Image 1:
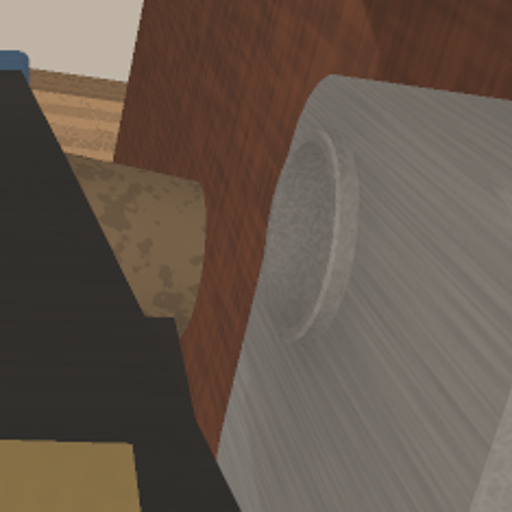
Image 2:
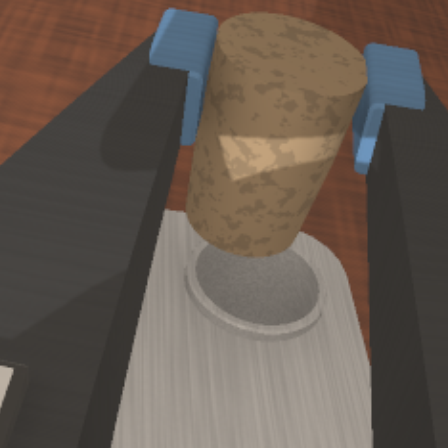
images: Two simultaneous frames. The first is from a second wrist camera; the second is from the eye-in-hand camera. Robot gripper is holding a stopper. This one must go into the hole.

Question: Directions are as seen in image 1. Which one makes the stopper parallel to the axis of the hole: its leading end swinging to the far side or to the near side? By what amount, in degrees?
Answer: 0 degrees
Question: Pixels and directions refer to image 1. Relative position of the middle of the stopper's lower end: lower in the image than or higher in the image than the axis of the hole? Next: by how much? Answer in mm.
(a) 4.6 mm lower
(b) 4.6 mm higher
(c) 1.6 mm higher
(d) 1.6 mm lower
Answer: a
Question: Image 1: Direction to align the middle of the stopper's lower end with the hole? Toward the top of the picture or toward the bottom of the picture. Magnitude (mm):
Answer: 4.6 mm up
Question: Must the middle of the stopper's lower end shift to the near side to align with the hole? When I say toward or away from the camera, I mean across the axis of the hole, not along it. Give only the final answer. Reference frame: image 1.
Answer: Yes
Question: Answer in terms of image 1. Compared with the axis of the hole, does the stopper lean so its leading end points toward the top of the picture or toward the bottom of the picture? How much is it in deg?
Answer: 0 degrees
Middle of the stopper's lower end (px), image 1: (185, 259)
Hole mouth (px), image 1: (296, 234)
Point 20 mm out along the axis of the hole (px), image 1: (125, 211)
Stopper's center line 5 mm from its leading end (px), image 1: (143, 254)
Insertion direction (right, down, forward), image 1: [0.99, 0.13, 0.06]
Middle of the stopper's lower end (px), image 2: (242, 217)
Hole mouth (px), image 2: (258, 277)
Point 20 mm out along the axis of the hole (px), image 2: (289, 188)
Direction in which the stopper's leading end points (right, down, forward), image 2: [-0.29, 0.84, 0.46]
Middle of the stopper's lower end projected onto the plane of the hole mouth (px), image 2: (226, 268)
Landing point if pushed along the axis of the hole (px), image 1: (282, 272)
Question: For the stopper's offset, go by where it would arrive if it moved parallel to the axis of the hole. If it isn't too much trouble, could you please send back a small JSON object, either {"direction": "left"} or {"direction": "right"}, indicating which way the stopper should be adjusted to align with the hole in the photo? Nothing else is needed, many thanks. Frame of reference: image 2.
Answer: {"direction": "right"}
